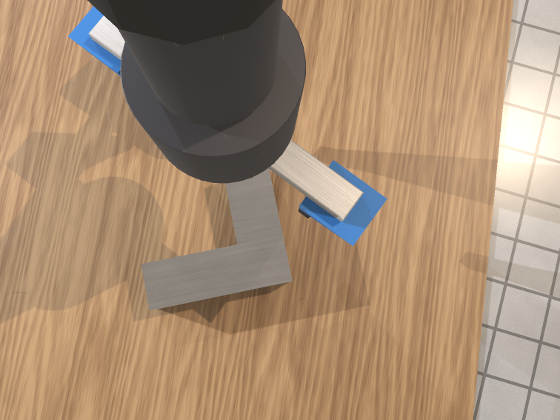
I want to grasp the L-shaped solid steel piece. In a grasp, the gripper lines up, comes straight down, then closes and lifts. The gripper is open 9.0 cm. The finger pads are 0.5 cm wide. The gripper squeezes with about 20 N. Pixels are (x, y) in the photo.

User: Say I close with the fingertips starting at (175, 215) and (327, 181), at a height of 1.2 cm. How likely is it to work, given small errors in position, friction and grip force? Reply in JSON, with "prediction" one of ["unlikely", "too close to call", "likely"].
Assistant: {"prediction": "likely"}
